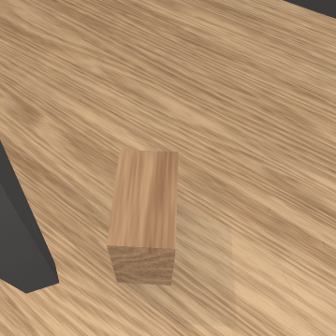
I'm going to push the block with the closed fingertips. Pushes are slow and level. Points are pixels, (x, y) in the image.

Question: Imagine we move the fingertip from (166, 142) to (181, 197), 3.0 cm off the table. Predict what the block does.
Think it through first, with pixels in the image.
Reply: In the image, it goes mostly down.
The center of mass is at (146, 219). Projected to the push's height, it's at (146, 214).
The push's line passes right of the center of mass.
Pushing down, right of the center of mass, turns it clockwise.
Answer: It slides, and turns clockwise by about 25° (seen from above).
